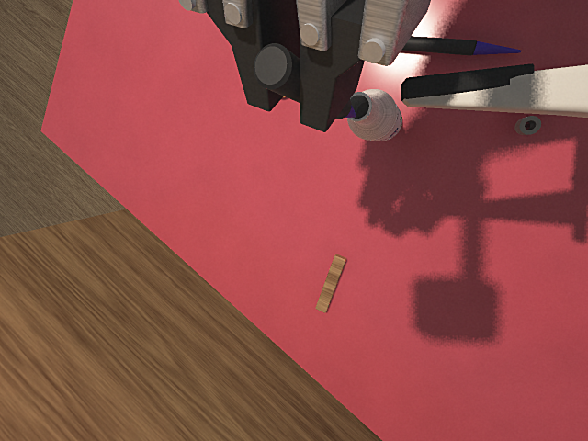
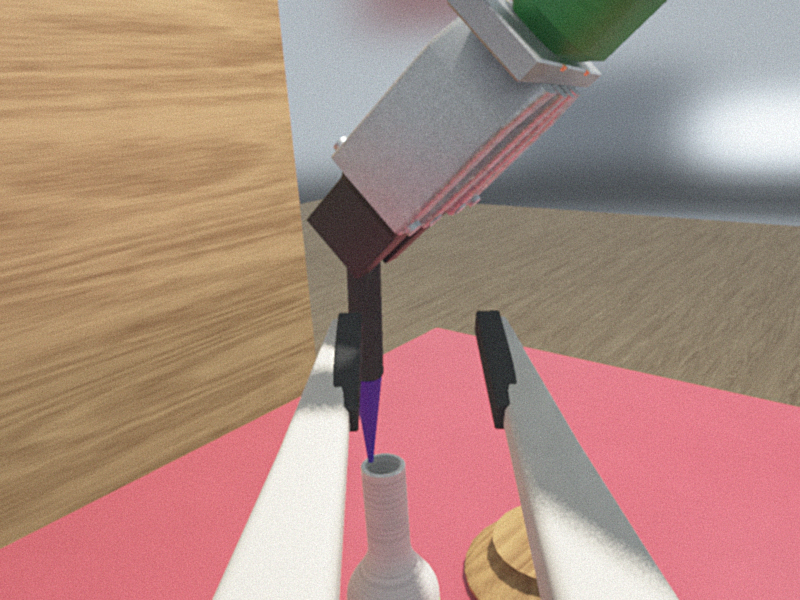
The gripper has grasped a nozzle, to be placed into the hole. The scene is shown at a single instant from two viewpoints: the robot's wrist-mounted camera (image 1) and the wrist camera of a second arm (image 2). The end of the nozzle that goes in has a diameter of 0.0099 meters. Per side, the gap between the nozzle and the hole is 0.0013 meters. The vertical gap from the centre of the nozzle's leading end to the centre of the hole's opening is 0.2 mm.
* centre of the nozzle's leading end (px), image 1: [354, 115]
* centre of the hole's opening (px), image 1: [357, 106]
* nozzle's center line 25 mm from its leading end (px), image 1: [343, 109]
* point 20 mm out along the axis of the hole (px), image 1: [350, 102]
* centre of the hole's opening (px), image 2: [382, 464]
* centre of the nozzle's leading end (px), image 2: [370, 461]
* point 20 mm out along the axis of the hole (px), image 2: [378, 412]
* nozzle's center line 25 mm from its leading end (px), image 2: [368, 396]
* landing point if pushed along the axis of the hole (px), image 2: [370, 461]
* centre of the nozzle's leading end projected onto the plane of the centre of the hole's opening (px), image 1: [354, 115]

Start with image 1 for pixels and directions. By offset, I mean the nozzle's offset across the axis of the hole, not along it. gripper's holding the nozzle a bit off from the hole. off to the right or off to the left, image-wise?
to the left

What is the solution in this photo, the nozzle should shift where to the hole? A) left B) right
B

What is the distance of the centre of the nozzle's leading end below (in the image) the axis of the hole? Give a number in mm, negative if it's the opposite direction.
4.5

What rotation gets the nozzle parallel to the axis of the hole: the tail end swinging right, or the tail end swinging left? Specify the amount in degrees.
1.2° right

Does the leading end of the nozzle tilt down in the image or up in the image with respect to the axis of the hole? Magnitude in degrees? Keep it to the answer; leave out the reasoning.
2.2° down
